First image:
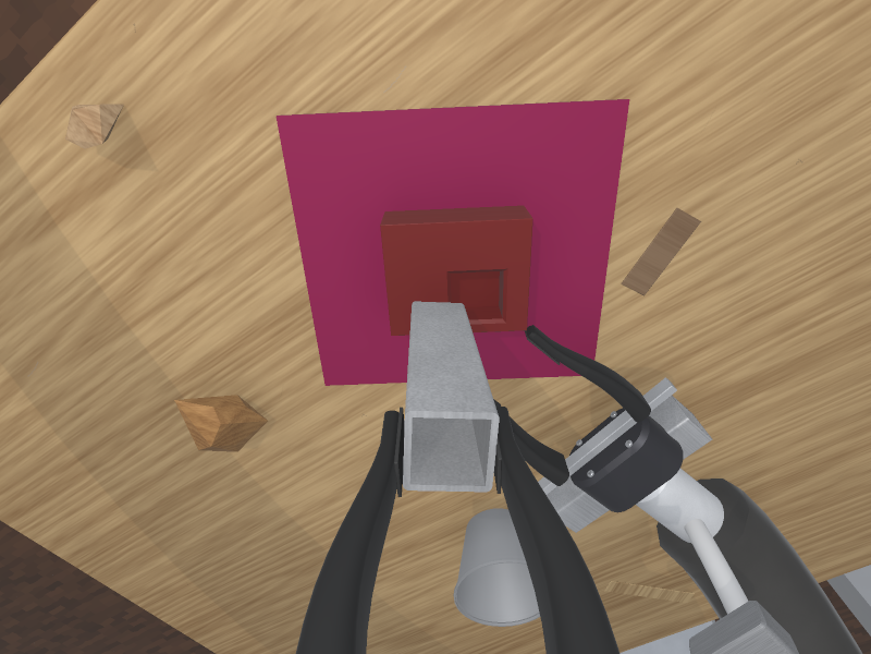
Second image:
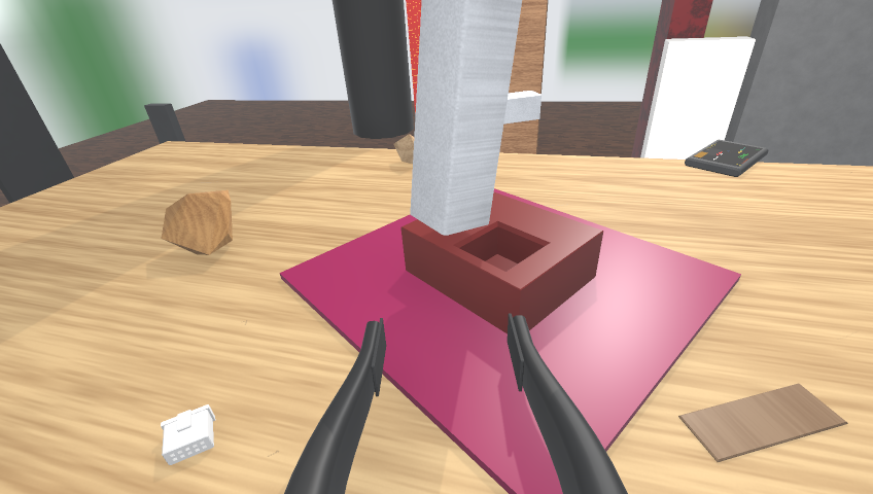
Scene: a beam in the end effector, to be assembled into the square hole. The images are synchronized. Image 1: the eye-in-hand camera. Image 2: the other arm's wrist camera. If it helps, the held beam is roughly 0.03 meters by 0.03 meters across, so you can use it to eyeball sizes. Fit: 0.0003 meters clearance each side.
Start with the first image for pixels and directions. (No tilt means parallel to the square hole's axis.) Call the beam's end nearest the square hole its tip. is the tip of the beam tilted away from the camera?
yes
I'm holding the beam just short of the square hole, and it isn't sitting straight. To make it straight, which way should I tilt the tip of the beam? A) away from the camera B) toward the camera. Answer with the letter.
B
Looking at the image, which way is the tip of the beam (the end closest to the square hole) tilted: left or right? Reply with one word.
left
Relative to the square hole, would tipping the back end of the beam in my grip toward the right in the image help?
No
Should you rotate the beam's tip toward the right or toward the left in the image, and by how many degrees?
Toward the right, 2°
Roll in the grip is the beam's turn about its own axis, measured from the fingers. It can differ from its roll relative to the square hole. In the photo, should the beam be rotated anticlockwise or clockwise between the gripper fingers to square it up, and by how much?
It should be rotated 5° anticlockwise between the fingers.
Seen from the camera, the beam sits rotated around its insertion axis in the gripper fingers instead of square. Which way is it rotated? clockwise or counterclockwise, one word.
clockwise
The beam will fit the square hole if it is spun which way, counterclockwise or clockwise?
counterclockwise
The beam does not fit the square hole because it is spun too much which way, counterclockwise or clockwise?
clockwise
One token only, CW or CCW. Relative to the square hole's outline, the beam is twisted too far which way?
CW
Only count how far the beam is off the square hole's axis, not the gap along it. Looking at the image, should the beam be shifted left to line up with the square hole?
No
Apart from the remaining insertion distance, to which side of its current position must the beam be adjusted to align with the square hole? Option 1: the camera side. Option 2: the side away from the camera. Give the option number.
1
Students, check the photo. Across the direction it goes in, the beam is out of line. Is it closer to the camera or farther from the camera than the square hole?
Farther
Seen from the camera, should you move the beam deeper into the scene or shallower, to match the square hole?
Shallower
